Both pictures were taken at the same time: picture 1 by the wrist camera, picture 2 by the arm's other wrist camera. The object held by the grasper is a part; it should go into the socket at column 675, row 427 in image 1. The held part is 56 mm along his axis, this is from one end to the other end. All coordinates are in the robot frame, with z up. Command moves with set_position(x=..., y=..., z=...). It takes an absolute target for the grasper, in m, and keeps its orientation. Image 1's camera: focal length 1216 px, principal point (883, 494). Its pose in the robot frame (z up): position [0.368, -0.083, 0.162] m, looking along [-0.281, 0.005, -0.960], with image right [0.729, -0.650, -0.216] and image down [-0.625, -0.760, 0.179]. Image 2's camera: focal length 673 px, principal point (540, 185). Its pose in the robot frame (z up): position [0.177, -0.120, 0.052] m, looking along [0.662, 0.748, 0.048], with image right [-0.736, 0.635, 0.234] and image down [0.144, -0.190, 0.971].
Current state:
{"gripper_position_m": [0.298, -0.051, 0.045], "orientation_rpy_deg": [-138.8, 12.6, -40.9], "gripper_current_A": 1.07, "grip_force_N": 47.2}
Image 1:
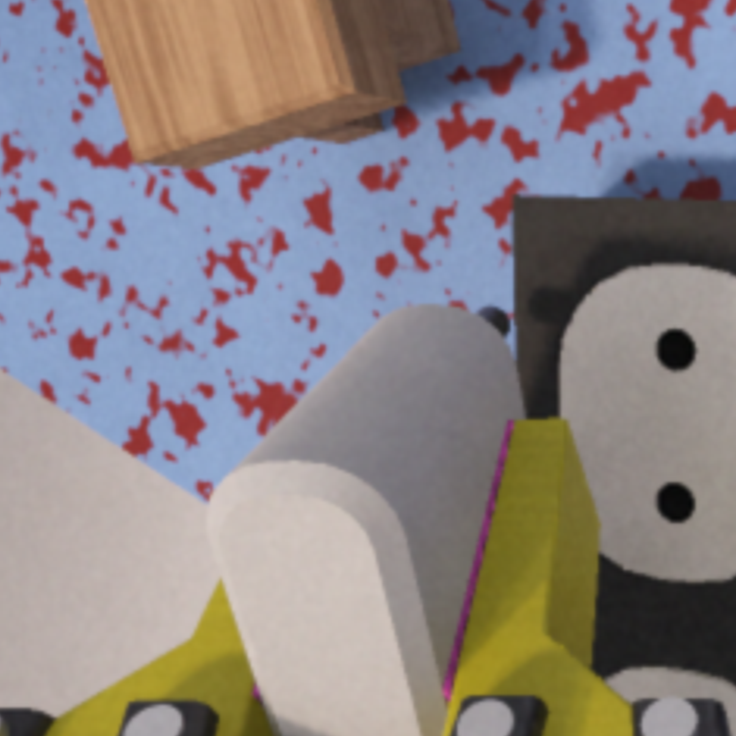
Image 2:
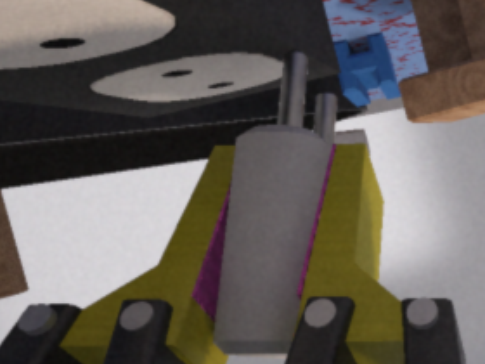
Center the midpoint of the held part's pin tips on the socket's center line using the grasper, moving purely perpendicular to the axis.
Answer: set_position(x=0.311, y=-0.068, z=0.045)
